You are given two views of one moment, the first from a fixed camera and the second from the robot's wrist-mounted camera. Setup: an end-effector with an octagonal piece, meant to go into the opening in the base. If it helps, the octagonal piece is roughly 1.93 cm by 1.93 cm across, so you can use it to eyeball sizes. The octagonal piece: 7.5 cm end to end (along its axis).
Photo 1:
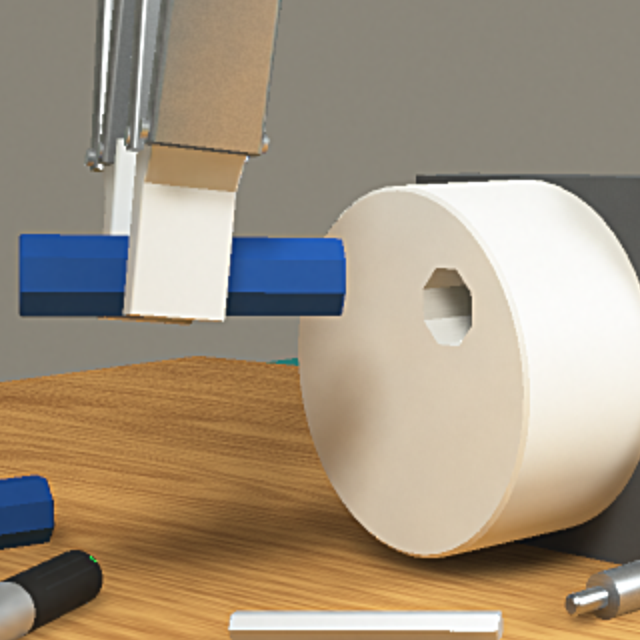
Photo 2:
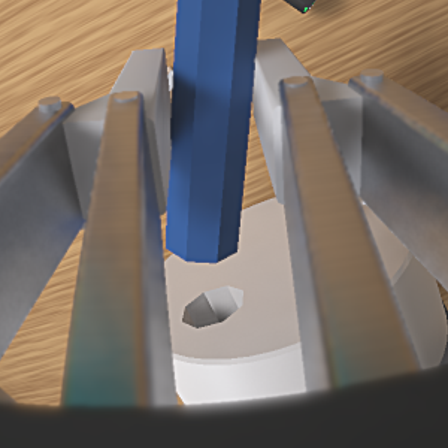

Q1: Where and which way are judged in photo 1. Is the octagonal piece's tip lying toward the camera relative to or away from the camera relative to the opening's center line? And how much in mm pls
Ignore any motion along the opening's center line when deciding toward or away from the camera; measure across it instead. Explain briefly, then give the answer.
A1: Photo 1: tip at (340, 277), opening at (447, 306)
Photo 2: tip at (201, 244), opening at (212, 306)
Let g be the gap along the axis, d the offset away from photo 1's camera, and s the offset downward in photo 1
s ≈ -10.1 mm
In photo 1 it looks 25.6 mm out along the axis: 0.79 g + 0.62 d + 0.01 s = 25.6
In photo 2 it looks 5.0 mm across the axis (right is positive): 0.97 d + 0.23 s = 5.0
Solving: g = 26.6 mm, d = 7.5 mm
So: Away, 7.5 mm
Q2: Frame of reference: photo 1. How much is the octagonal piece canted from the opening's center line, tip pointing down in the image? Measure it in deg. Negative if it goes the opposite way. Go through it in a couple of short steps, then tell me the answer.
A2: Tip at (340, 277)
50 mm back along its center line: (130, 276)
If it were straight, that would be at (159, 294)
The difference has a component of 22.0 px up in the image
At about 4.23 px/mm, that's 22.0 / 4.23 = 5.2 mm
Its back end leans asin(5.2 / 50) = 6° that way, so its tip points down in the image
So: 6
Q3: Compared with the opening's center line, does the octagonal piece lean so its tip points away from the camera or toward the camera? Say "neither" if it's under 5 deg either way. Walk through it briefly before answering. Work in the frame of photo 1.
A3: If it were straight, the octagonal piece would be seen about 55° from end-on
It's seen about 81° from end-on
Its back end leans 81 - 55 = 26° away from the camera, so its tip points toward the camera
So: Toward
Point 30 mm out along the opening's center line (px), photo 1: (350, 317)
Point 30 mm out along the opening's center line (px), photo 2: (173, 228)
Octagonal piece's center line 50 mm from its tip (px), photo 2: (213, 69)
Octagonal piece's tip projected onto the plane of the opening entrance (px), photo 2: (237, 316)
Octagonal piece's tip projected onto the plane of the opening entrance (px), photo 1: (425, 270)
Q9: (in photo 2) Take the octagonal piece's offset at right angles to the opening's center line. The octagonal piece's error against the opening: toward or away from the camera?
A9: Toward
